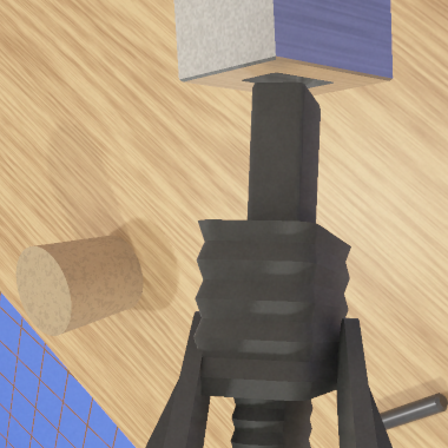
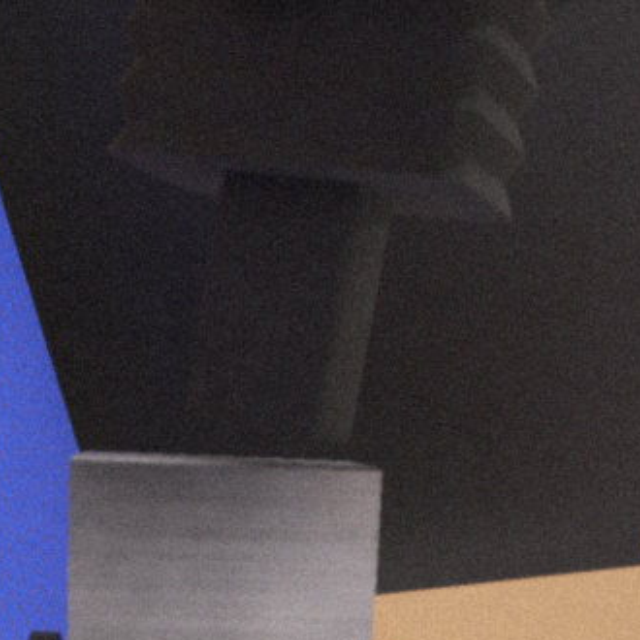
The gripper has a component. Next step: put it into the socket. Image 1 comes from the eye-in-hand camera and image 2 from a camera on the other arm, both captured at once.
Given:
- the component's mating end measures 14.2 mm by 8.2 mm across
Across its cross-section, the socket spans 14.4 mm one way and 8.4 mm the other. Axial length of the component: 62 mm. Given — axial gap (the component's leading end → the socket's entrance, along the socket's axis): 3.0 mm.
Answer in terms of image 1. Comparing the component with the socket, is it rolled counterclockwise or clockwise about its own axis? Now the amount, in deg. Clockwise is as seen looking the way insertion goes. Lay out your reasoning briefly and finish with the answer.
Across its tip, its midline runs from (264, 95) to (312, 94)
Matched to the socket, that would run from (270, 98) to (306, 91)
So it's rolled about 31° clockwise
Answer: clockwise, 31°
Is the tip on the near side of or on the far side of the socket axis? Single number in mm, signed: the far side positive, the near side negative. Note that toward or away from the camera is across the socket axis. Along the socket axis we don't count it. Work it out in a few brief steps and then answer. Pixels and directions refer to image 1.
Image 1: tip at (288, 95), socket at (288, 81)
Image 2: tip at (267, 428), socket at (223, 458)
Let g be the gap along the axis, d the offset away from image 1's camera, and s the offset to the right in image 1
s ≈ -0.2 mm
In image 1 it looks 2.0 mm out along the axis: 0.98 g + 0.18 d = 2.0
In image 2 it looks 3.9 mm across the axis (right is positive): -0.75 d - 0.67 s = 3.9
Solving: g = 3.0 mm, d = -5.0 mm
Answer: -5.0
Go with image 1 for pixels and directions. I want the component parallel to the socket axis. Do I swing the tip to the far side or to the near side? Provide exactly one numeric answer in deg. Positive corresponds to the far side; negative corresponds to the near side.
-6
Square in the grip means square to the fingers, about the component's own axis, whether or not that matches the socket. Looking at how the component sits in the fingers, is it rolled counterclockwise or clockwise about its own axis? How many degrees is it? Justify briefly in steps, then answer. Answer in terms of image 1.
Across its tip, its midline runs from (264, 95) to (312, 94)
Square in the fingers, that would run from (263, 93) to (312, 96)
So it's rolled about 14° counterclockwise
Answer: counterclockwise, 14°
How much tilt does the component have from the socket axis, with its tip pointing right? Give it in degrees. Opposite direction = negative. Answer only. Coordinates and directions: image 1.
5
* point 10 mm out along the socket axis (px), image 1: (291, 144)
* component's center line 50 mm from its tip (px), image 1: (275, 413)
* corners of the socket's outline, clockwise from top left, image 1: (238, 80), (275, 72), (336, 82), (300, 90)
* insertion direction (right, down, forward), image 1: [-0.04, -0.99, -0.14]
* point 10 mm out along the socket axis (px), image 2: (227, 351)
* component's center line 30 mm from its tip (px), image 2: (324, 93)
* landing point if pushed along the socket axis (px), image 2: (265, 461)
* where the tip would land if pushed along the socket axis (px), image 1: (287, 75)
